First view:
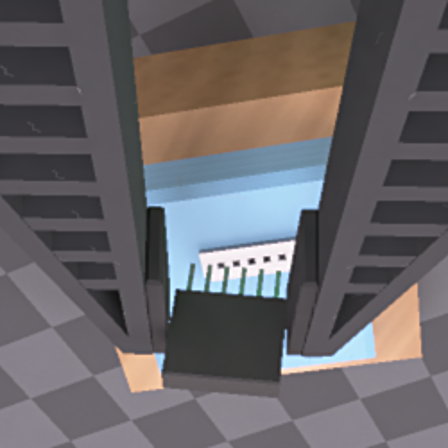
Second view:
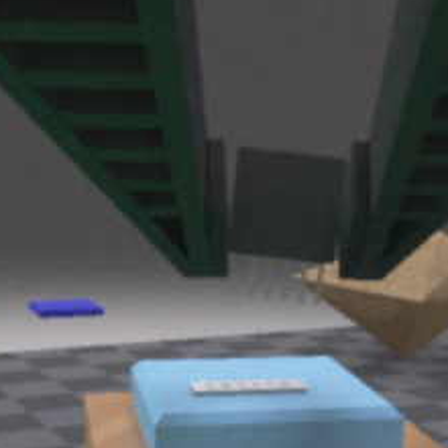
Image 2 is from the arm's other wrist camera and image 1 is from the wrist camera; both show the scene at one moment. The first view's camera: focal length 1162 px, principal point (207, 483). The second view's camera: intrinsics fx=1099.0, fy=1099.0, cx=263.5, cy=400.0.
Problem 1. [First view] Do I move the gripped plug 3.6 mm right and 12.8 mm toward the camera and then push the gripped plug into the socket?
Not yet. That move goes the wrong way. Tilt the gripped plug's tail end 5.8° right and 4.5° toward the camera, pivoting on its tip. Roll it 11.4° counterclockwise, as seen from its tail end. Shift the gripped plug 3.6 mm right and 12.8 mm away from the camera. Then push it straight in.
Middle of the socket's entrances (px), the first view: (258, 260)
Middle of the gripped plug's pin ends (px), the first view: (235, 268)
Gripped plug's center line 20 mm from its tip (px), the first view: (221, 374)
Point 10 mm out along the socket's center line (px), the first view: (259, 302)
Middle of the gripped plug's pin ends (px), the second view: (275, 299)
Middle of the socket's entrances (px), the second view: (248, 385)
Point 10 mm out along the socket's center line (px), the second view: (248, 325)
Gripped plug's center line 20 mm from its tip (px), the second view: (290, 166)
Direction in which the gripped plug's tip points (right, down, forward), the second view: [-0.11, 0.98, 0.15]
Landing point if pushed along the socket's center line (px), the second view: (273, 403)
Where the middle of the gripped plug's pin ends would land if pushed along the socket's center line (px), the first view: (235, 198)
